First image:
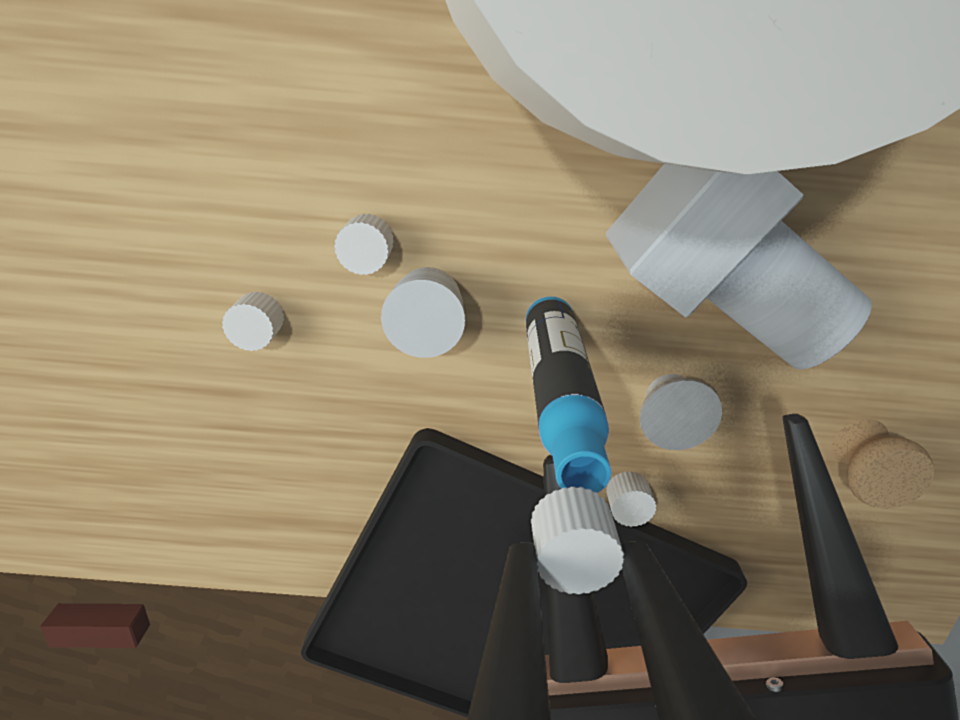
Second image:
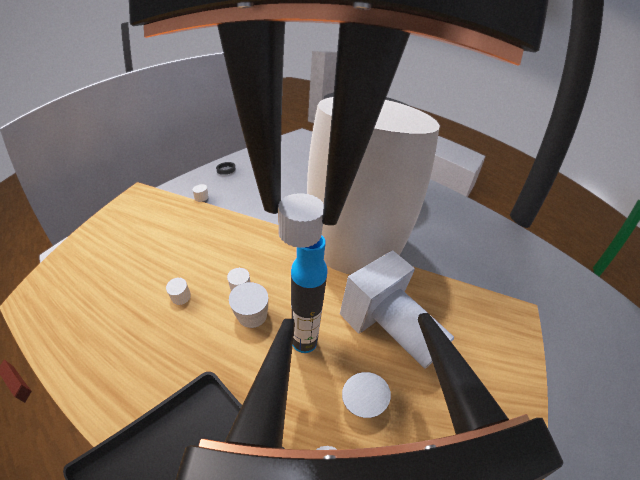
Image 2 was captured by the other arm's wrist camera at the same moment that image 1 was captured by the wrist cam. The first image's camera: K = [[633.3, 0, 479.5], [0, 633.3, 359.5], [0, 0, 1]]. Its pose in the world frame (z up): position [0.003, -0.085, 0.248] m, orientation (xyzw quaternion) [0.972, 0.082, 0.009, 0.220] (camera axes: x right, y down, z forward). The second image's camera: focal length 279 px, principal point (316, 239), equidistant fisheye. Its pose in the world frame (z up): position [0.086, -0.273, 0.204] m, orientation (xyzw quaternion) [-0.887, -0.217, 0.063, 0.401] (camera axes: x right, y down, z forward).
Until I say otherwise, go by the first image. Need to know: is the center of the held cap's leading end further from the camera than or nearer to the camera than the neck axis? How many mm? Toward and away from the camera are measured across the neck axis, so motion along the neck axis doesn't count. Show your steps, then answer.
The first image: leading end at (571, 519), neck at (583, 475)
The second image: leading end at (300, 232), neck at (311, 240)
Let g be the gap along the axis, d the offset away from the first image's camera, and s the offset to the right in the first image
s ≈ -5.3 mm
In the first image it looks 10.1 mm out along the axis: 0.6 g + 0.8 d + 0.02 s = 10.1
In the second image it looks 3.5 mm out along the axis: 0.74 g - 0.67 d - 0.02 s = 3.5
Solving: g = 9.6 mm, d = 5.5 mm
Final answer: 5.5 mm further
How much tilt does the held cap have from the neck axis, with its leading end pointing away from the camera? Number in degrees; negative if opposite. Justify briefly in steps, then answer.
If it were straight, the held cap would be seen about 40° from end-on
It's seen about 41° from end-on
Its rear end leans 41 - 40 = 1° further from the camera, so its leading end points nearer to the camera
Final answer: -1
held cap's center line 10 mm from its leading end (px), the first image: (577, 547)
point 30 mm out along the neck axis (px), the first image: (601, 556)
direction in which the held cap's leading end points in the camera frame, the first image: [-0.01, -0.45, 0.90]
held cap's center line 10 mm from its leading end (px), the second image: (301, 215)
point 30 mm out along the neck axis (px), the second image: (314, 189)
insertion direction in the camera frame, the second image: [-0.06, 0.74, 0.67]
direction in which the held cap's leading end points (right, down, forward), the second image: [-0.09, 0.72, 0.69]
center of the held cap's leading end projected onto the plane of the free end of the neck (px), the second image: (299, 247)
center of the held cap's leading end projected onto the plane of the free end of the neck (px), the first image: (567, 495)
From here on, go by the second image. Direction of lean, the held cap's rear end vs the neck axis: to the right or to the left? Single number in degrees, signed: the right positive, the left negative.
1
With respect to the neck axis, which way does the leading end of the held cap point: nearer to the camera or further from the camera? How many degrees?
1 deg further
